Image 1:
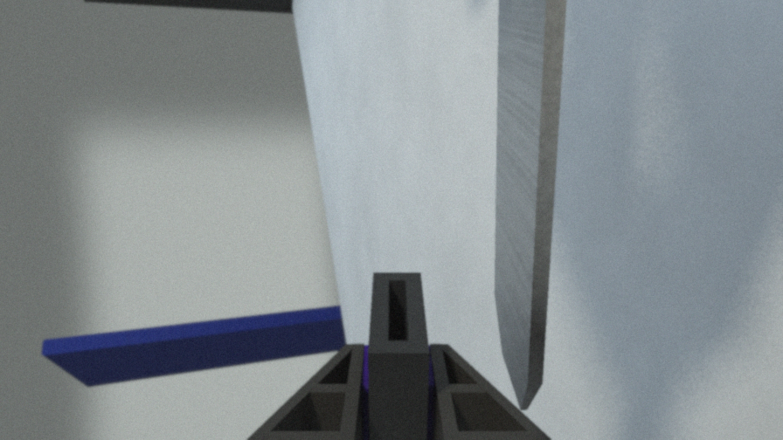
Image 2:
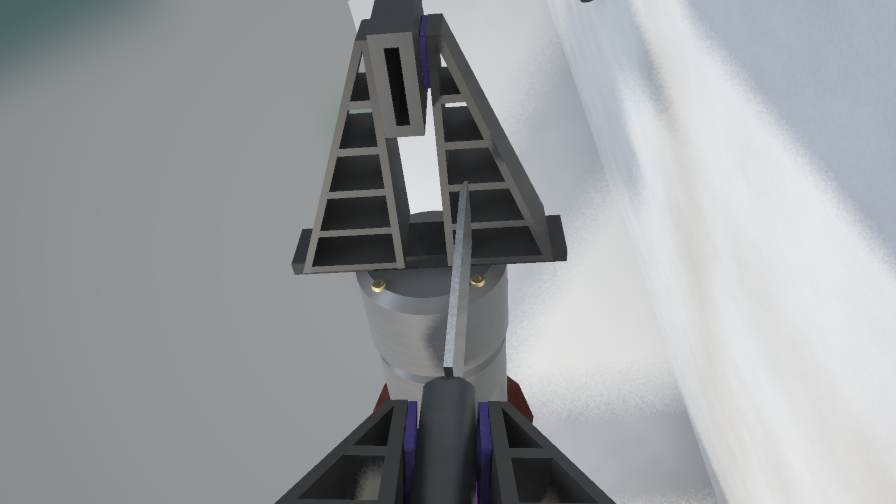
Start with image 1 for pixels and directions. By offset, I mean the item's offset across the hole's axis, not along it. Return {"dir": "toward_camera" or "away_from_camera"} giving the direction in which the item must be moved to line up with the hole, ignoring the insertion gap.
{"dir": "away_from_camera"}
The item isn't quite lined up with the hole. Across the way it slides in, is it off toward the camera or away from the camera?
toward
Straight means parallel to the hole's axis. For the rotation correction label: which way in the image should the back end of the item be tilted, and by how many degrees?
Right, 4°
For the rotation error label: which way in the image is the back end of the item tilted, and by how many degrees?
Left, 4°
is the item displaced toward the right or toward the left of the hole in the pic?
toward the right
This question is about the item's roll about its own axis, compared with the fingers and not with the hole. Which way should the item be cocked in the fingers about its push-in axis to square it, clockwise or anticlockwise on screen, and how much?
clockwise, 6°
